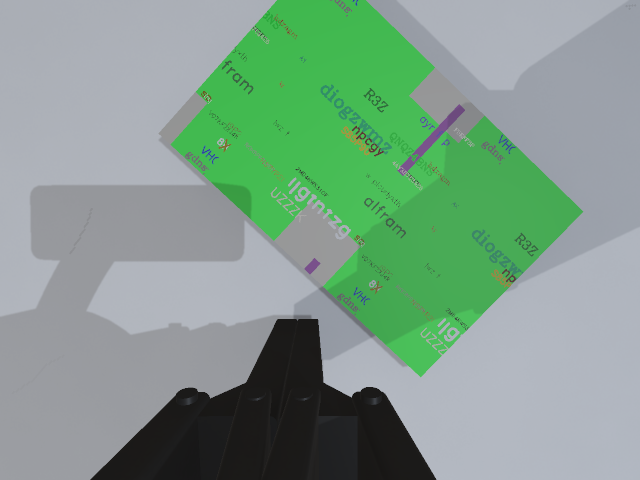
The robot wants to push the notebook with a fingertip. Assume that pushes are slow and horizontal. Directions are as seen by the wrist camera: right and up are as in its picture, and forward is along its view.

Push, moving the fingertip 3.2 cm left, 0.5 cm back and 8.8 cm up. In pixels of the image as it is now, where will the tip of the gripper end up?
(209, 109)

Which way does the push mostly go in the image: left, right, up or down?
up

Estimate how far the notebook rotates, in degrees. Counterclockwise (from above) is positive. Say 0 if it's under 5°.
-18

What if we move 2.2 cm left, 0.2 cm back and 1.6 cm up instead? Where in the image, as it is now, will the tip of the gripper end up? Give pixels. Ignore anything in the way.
(237, 304)
